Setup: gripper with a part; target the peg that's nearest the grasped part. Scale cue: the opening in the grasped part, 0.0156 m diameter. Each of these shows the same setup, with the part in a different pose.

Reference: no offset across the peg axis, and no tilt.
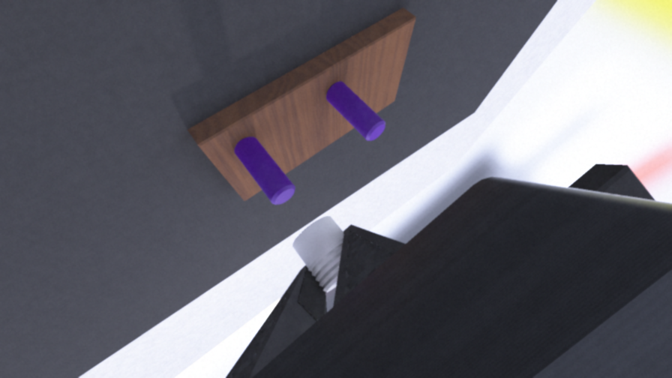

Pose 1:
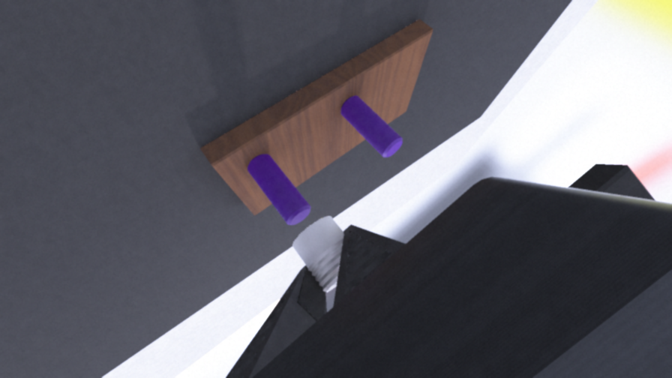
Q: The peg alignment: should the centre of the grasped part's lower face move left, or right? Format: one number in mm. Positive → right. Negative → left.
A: -0.2
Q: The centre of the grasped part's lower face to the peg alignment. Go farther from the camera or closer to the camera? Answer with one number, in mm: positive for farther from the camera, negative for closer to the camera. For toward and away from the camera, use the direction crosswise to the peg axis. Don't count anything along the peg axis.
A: 0.0
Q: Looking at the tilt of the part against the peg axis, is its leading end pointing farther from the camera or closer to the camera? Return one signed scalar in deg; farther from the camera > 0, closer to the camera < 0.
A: 0

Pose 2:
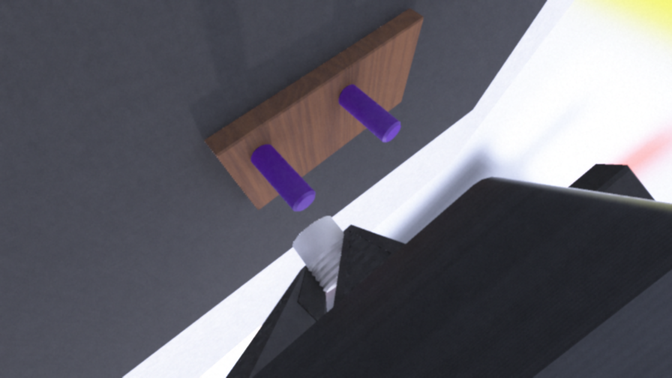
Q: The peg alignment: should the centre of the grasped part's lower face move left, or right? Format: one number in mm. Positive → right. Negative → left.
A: 7.4
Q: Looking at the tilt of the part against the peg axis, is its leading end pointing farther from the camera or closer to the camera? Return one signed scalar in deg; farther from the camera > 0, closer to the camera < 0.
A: -1

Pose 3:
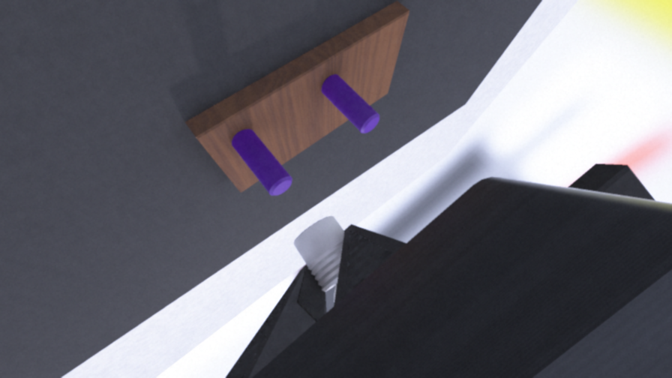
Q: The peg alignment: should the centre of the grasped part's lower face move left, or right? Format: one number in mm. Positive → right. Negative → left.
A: 0.9
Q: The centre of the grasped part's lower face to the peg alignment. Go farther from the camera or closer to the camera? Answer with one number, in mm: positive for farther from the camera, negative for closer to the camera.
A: 4.1
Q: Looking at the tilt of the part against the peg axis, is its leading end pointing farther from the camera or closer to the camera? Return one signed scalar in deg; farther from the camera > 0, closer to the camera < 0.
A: 0

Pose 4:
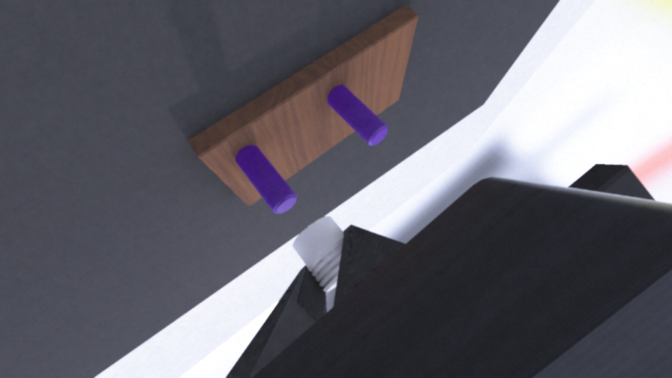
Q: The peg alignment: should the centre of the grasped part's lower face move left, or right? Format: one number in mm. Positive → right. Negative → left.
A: -2.1
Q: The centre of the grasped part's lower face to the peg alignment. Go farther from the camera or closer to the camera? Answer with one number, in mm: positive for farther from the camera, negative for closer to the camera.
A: 0.5
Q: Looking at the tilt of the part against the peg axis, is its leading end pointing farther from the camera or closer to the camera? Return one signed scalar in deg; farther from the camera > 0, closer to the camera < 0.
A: 0
